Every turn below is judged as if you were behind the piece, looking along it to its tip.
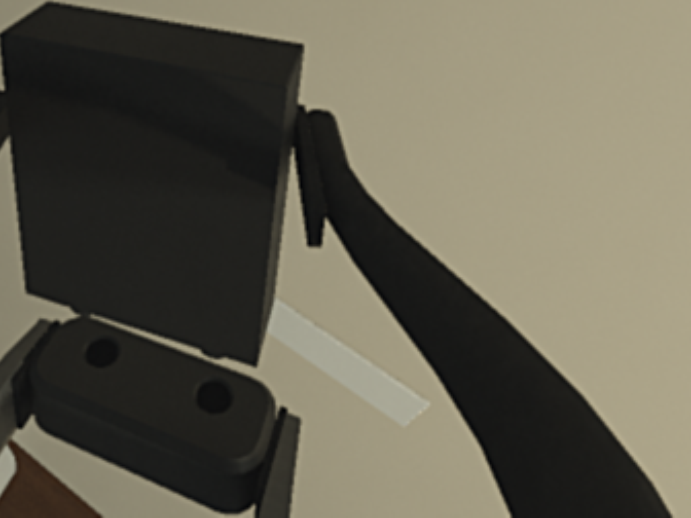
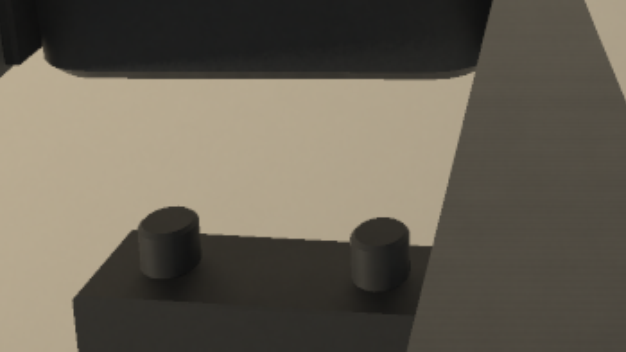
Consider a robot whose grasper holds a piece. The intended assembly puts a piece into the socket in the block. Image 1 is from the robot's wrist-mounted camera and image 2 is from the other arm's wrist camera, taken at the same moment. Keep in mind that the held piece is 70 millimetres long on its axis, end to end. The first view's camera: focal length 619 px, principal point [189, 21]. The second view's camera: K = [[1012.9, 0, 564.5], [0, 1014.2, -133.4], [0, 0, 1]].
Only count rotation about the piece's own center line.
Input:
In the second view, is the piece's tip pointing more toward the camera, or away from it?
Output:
Toward
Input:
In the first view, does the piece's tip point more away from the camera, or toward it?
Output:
Away
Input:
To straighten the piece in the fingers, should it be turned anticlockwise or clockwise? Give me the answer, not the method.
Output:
Anticlockwise
